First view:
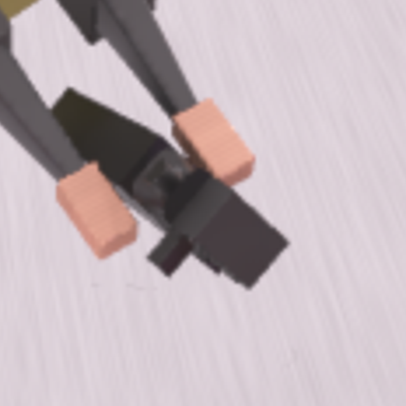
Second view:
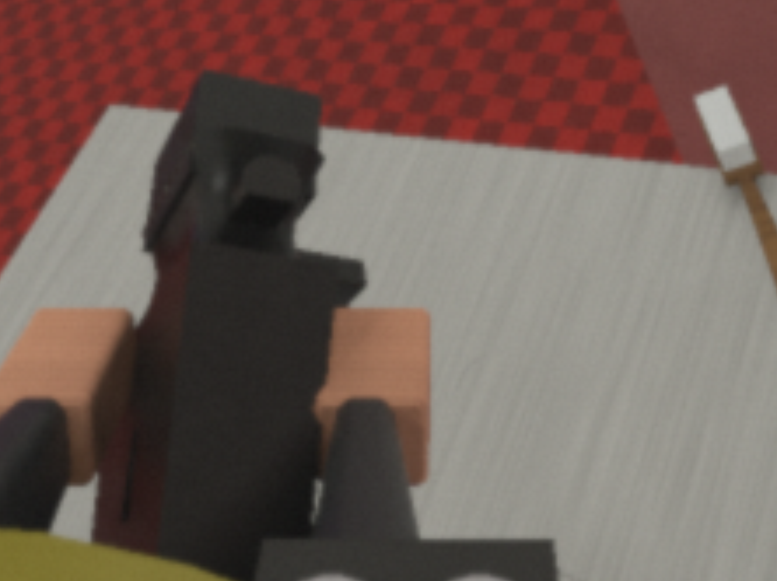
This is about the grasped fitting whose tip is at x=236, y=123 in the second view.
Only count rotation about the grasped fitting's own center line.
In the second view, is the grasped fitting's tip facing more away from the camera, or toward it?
Away
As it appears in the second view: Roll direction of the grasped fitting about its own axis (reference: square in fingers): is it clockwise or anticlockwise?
Clockwise
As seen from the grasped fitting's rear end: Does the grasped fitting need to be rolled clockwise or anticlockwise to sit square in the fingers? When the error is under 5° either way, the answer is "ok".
Anticlockwise
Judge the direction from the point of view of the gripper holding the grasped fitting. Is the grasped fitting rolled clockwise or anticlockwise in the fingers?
Clockwise
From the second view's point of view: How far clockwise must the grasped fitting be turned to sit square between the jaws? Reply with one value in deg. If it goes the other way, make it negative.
-24
